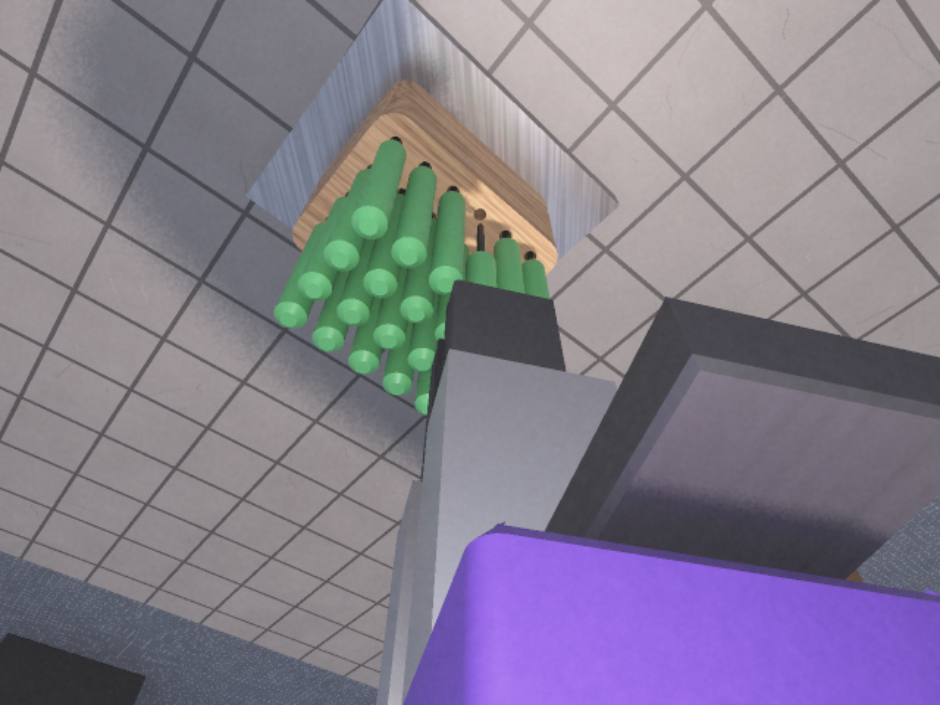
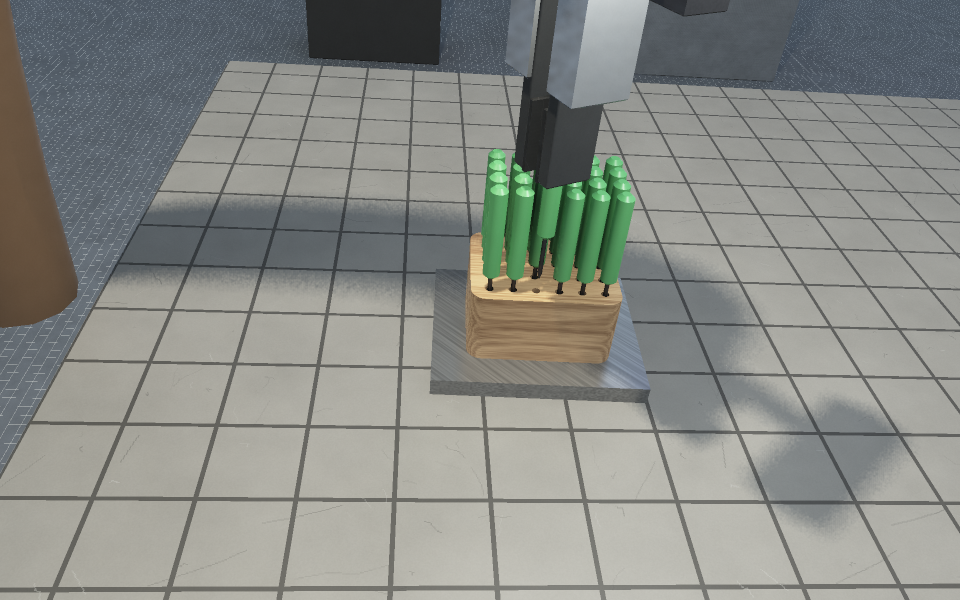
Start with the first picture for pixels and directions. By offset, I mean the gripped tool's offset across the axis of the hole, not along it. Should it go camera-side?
No.

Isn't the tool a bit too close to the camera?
Yes

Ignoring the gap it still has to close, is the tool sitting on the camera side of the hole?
Yes
